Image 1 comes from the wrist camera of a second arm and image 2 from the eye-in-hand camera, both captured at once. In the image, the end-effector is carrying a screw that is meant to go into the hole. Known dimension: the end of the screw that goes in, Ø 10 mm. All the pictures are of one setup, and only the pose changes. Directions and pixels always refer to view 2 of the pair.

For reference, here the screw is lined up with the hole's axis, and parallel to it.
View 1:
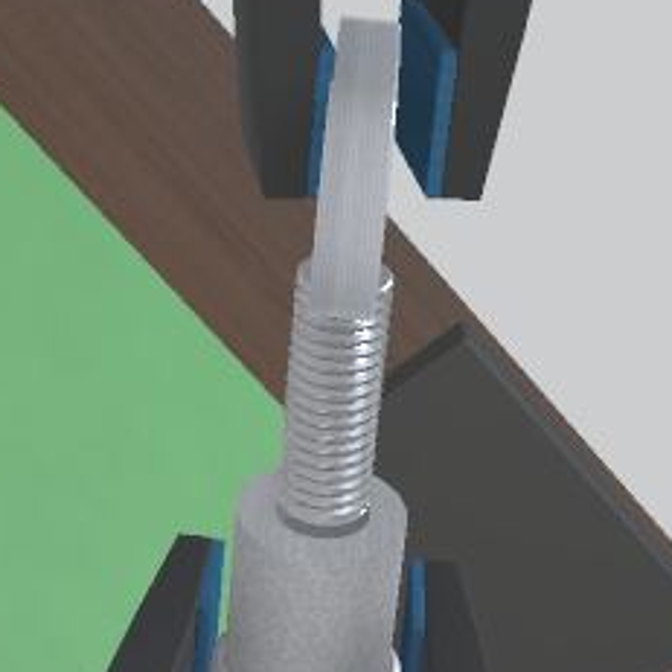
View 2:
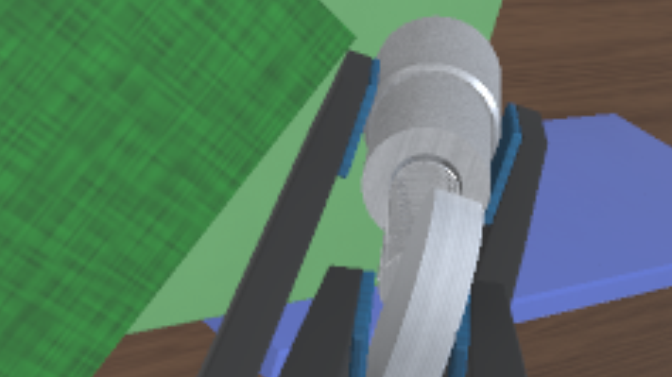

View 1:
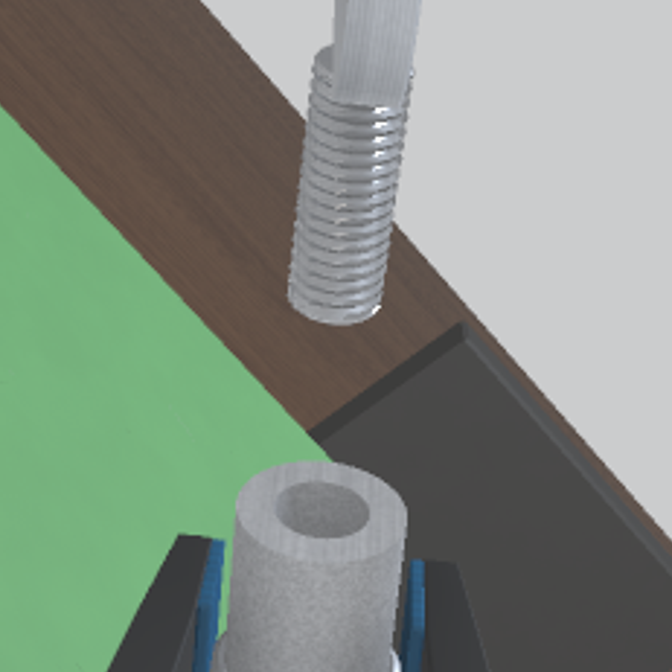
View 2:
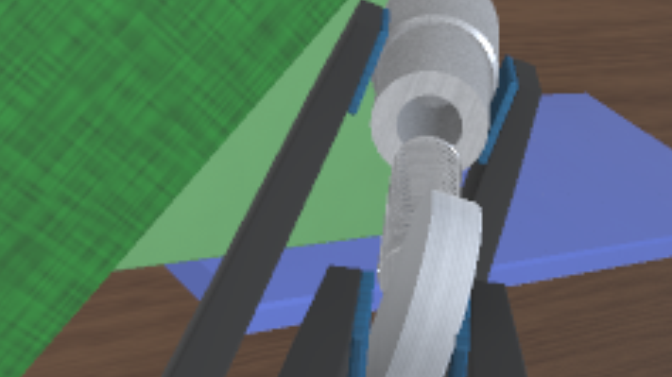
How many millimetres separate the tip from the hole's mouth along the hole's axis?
22.8 mm

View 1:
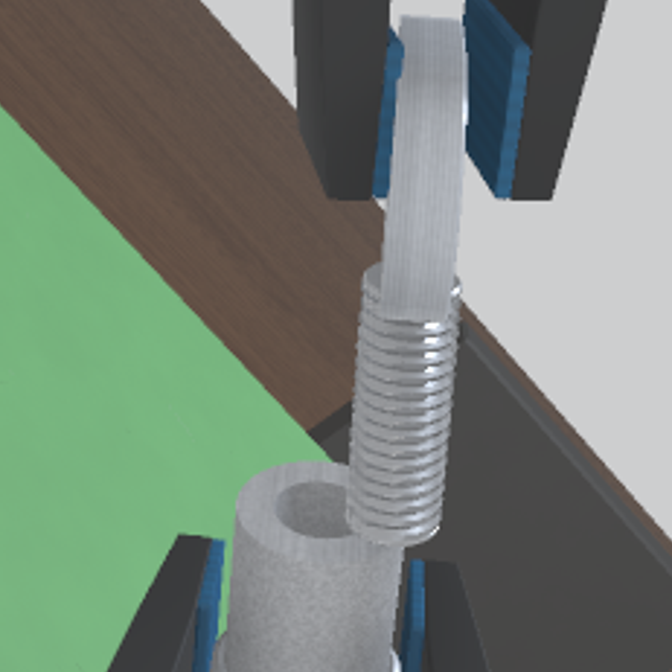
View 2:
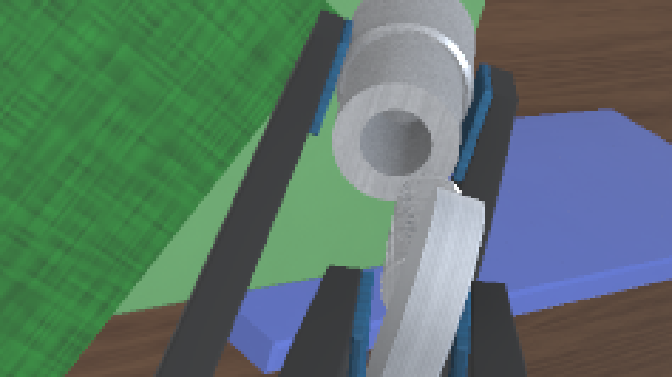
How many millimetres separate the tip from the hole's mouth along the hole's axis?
3.5 mm
